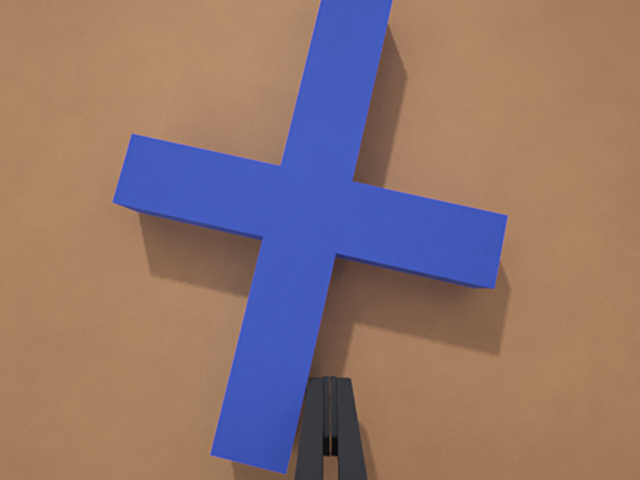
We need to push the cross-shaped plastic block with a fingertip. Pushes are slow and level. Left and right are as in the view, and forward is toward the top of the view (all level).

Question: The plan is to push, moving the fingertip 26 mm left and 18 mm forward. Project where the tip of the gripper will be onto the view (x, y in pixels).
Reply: (250, 327)

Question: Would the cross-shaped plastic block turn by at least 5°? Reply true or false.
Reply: true
